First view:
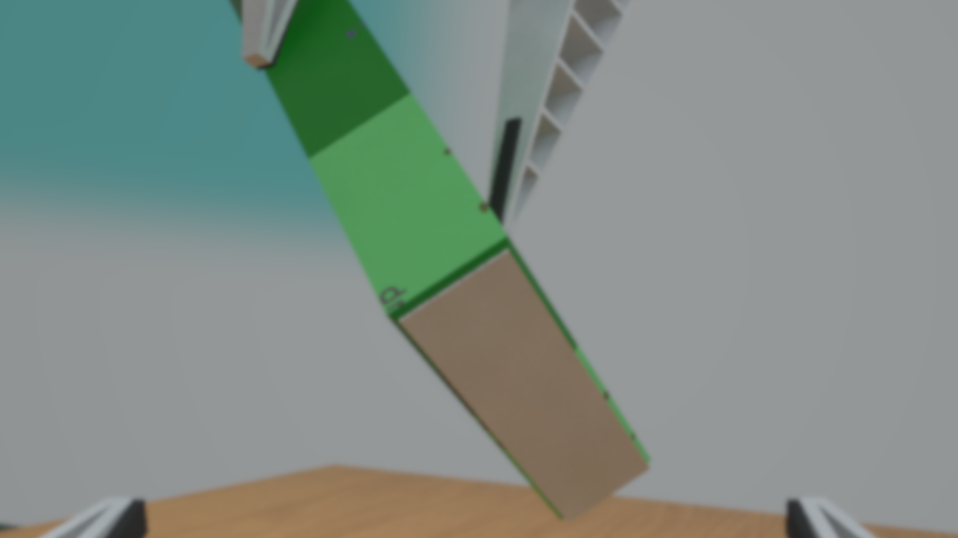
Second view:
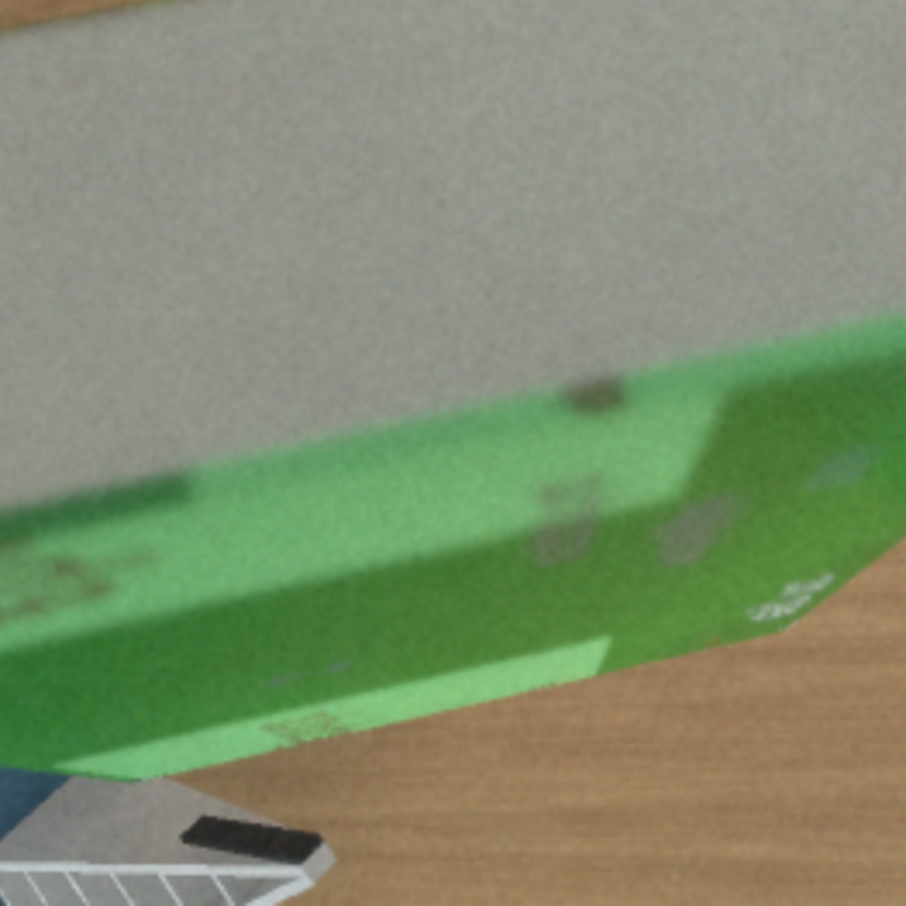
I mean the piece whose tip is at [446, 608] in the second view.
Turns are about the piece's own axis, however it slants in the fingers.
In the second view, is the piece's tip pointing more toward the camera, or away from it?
Away
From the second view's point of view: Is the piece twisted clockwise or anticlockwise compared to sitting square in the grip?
Anticlockwise
